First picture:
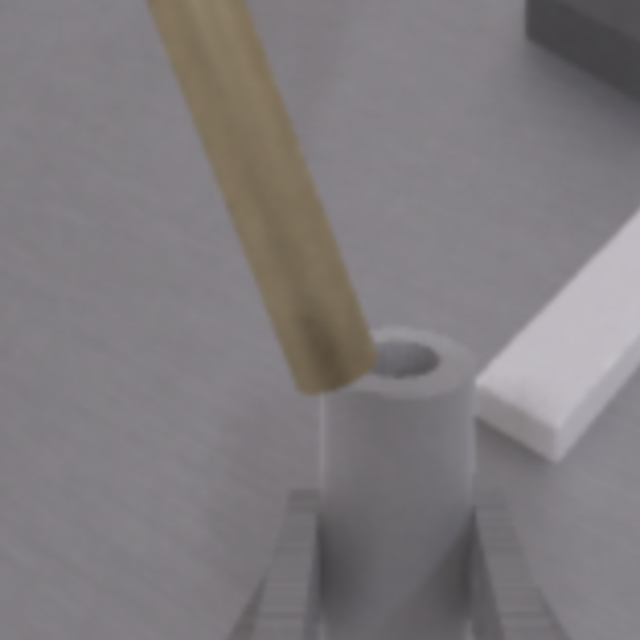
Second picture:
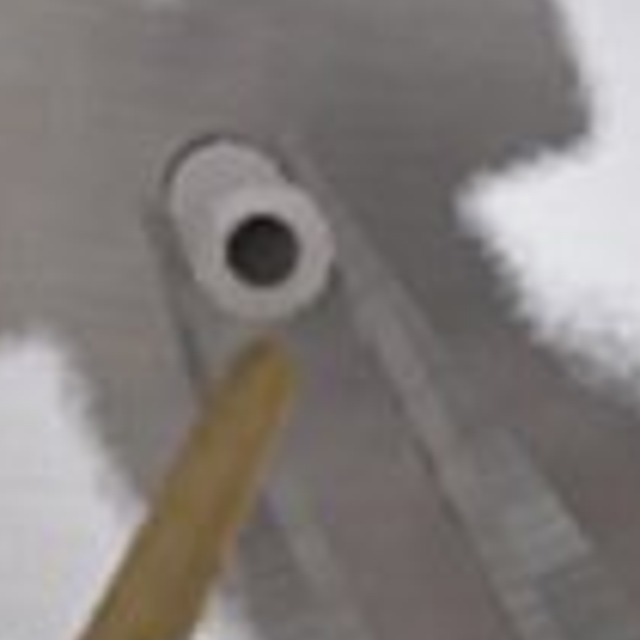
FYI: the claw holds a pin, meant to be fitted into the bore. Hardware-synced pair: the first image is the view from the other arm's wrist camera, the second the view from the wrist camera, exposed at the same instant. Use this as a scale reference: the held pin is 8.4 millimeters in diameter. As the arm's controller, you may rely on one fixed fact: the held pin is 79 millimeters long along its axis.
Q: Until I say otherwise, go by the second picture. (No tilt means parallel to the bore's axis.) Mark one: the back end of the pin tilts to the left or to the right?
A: left

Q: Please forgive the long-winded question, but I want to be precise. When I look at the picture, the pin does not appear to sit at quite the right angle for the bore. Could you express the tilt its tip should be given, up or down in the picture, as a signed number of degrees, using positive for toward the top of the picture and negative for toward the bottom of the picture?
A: -8°

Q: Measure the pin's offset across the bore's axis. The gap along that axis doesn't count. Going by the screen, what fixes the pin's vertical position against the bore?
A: Bring it higher

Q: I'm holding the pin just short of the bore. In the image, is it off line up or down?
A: down

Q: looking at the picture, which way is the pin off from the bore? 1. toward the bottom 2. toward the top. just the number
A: 1
